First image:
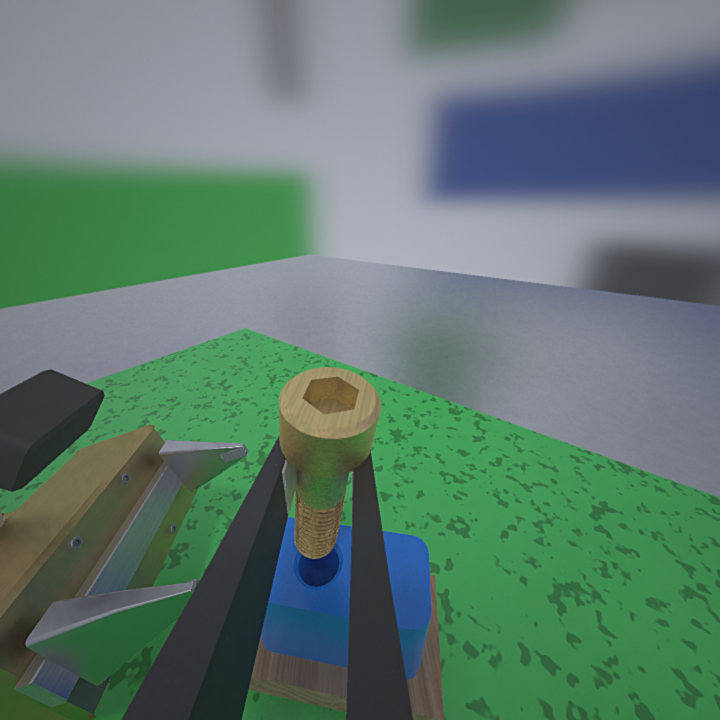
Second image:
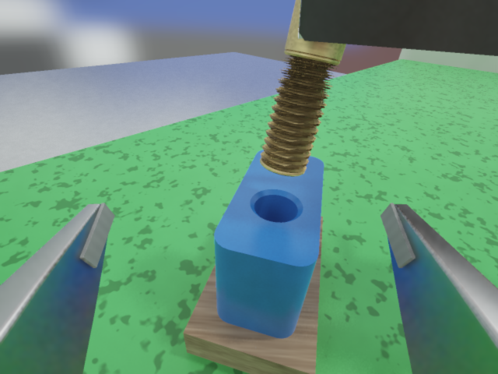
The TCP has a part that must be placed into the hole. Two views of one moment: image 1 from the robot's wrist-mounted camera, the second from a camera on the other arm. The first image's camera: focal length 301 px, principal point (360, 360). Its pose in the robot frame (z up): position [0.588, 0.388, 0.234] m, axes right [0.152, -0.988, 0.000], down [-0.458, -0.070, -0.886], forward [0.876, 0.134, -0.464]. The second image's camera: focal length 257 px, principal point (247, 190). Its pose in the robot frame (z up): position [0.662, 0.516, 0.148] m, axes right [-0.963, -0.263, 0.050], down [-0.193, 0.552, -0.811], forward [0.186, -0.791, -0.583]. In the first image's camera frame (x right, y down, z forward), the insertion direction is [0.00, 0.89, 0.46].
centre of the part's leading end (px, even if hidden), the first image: (315, 536)
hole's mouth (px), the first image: (318, 561)
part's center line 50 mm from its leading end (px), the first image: (323, 472)
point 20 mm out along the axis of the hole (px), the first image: (315, 536)
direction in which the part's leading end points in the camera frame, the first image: [-0.14, 0.81, 0.56]
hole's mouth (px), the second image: (276, 204)
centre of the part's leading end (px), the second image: (281, 166)
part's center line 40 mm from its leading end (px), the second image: (310, 61)
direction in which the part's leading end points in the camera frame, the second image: [-0.18, 0.86, 0.47]
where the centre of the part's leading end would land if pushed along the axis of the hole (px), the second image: (276, 204)
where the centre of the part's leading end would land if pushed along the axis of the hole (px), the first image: (318, 561)

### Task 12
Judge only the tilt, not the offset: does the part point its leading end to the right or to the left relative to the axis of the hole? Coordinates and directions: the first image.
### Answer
left

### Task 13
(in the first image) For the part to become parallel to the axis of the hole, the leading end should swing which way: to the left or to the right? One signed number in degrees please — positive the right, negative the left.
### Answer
6.0

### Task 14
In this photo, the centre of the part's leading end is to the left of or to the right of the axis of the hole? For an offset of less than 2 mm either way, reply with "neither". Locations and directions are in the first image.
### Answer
neither

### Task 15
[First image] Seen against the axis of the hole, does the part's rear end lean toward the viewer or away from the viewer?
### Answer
toward

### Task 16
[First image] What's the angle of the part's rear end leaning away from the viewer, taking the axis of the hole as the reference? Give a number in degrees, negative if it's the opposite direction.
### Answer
-8.7

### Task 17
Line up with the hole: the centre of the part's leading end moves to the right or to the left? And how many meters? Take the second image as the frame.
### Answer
0.000 m
